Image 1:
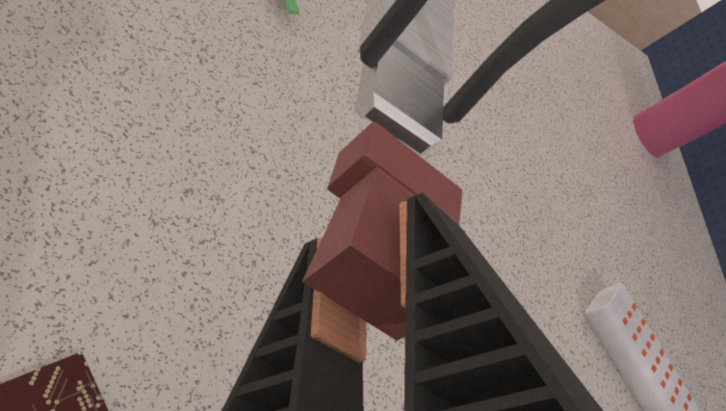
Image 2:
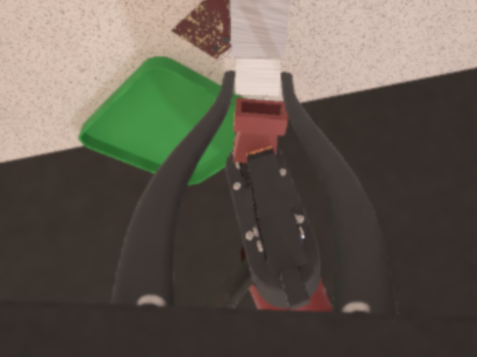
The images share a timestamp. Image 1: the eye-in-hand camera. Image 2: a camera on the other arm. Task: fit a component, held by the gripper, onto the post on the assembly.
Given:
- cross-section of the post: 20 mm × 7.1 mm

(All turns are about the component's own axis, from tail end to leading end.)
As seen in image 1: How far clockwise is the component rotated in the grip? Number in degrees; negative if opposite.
-15
